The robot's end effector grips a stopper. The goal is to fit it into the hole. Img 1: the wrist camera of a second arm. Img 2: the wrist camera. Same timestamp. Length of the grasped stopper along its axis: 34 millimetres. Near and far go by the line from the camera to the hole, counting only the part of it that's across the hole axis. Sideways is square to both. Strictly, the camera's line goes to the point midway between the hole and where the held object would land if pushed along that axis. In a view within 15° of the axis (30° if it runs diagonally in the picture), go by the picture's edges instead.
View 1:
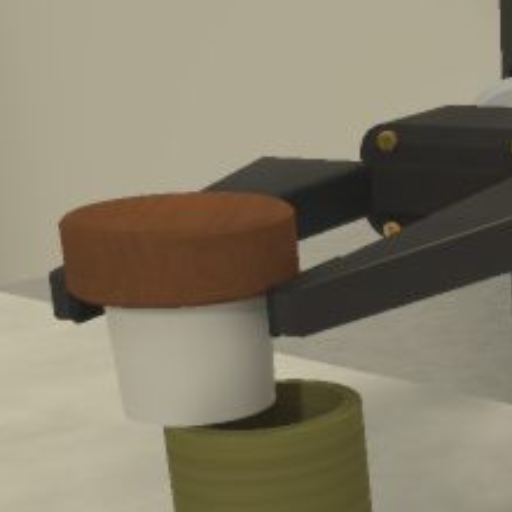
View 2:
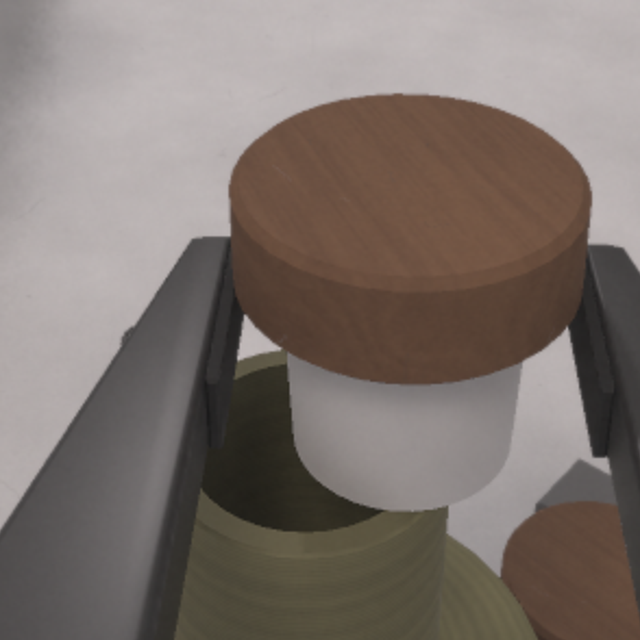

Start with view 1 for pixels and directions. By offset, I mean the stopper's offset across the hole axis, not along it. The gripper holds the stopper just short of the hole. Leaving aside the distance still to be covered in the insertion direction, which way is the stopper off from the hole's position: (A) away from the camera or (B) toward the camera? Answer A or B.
A
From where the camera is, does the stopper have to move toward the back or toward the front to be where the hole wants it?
front
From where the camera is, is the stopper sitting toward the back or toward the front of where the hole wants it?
back
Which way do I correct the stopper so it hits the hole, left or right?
right
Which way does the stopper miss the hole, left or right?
left
